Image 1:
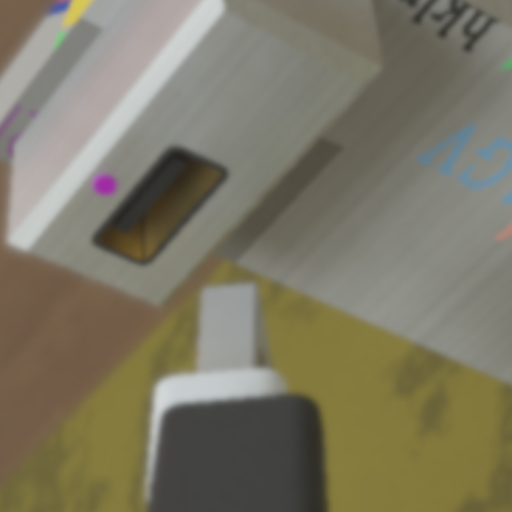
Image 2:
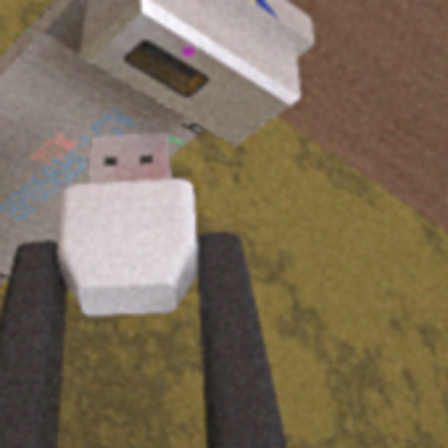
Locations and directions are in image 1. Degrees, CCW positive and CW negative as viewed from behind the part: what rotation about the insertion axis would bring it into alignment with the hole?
-43°

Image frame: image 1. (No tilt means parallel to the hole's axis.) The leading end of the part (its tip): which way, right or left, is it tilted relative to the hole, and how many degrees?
Right, 4°

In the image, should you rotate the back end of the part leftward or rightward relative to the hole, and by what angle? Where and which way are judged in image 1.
Rightward, 4°

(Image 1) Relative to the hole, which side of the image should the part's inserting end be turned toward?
Left

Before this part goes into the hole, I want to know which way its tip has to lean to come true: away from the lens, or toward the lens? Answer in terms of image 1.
Toward the lens

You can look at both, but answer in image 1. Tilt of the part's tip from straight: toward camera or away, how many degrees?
Away, 3°

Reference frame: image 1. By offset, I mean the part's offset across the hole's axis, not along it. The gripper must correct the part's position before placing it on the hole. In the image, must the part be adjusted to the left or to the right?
To the left

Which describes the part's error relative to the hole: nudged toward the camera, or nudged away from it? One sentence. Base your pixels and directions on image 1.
It's nudged away from the camera.

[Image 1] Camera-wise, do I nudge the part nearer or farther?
nearer
